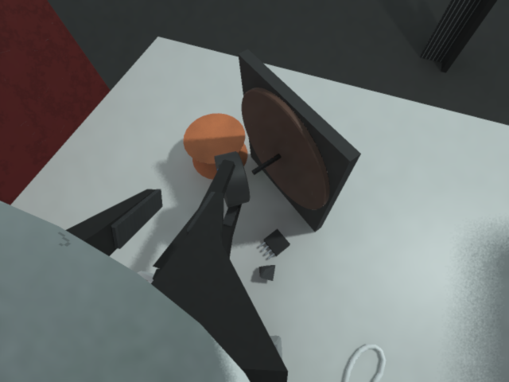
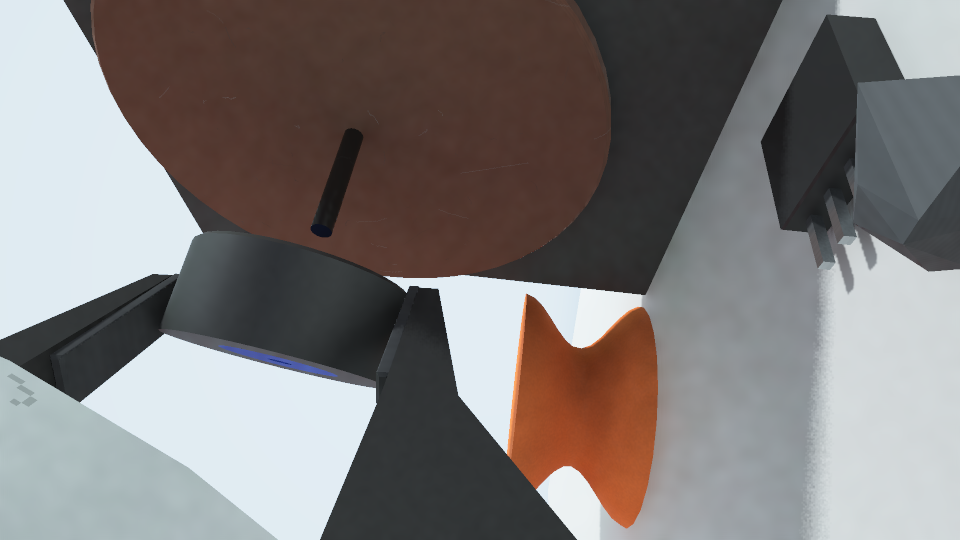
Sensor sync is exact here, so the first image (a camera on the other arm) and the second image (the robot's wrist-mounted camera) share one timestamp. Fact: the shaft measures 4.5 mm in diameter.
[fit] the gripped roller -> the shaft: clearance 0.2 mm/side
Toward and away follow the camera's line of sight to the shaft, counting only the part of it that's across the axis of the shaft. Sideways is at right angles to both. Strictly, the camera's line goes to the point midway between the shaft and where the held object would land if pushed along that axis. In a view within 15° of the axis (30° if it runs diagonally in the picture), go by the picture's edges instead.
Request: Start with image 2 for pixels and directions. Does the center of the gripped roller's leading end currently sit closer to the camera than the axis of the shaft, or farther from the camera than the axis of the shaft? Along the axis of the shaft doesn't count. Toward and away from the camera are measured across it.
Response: Farther

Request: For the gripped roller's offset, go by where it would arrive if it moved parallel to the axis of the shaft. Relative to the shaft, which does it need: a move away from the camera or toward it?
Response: toward

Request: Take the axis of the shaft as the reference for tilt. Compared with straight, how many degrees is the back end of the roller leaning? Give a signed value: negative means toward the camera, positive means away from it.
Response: +18°

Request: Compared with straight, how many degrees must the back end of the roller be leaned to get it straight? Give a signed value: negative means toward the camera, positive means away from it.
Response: -18°
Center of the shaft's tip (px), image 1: (253,172)
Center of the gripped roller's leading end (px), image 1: (242,176)
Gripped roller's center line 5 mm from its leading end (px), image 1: (236,178)
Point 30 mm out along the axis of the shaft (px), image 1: (223,191)
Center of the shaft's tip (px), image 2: (321,230)
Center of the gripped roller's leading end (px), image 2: (307,273)
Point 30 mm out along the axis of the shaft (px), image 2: (276,360)
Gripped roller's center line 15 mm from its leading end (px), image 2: (284,344)
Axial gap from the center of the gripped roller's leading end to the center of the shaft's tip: 9 mm
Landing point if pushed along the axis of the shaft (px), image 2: (319,236)
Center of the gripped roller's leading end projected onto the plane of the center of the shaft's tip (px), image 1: (251,170)
